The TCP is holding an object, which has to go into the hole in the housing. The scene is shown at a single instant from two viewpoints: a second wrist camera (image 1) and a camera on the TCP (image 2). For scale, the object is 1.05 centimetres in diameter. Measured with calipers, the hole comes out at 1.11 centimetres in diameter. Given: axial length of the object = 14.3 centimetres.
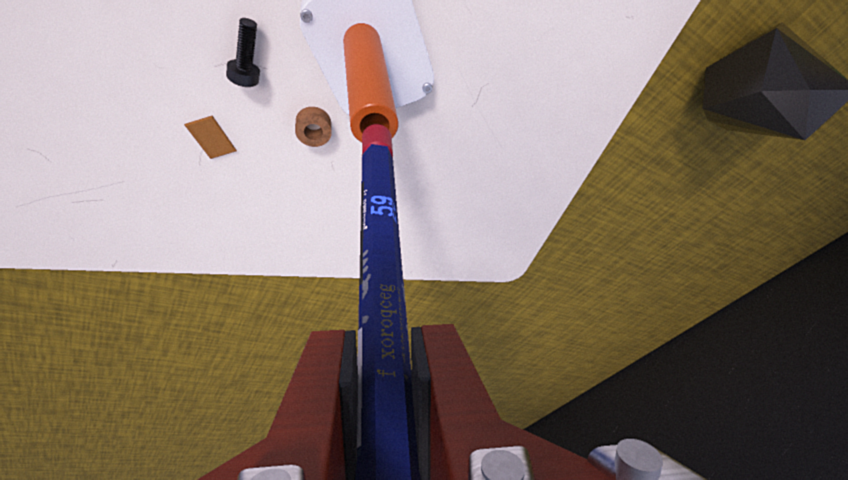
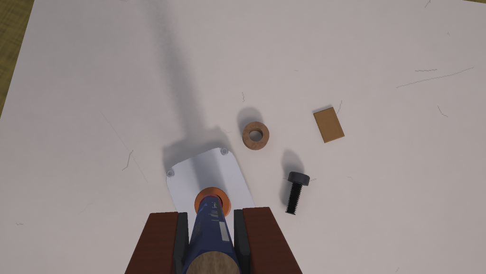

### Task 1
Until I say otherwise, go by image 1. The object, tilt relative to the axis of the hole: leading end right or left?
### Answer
Right
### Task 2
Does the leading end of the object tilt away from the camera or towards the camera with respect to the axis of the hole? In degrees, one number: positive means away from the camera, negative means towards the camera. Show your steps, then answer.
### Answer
Leading end at (376, 136)
50 mm back along its center line: (379, 223)
If it were straight, that would be at (392, 239)
The difference has a component of 15.5 px towards the camera
At about 2.49 px/mm, that's 15.5 / 2.49 = 6.2 mm
Its back end leans asin(6.2 / 50) = 7° that way, so its leading end points away from the camera
Answer: +7
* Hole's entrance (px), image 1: (374, 126)
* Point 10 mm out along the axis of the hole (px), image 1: (377, 142)
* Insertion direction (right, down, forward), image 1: [-0.16, -0.73, 0.66]
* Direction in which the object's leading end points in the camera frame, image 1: [-0.10, -0.65, 0.75]
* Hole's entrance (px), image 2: (211, 204)
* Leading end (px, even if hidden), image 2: (210, 204)
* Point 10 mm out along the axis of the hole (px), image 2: (210, 204)
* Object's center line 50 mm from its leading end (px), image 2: (211, 218)
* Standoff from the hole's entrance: 6.7 mm
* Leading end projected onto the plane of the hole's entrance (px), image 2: (211, 204)
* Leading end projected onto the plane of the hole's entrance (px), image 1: (375, 126)
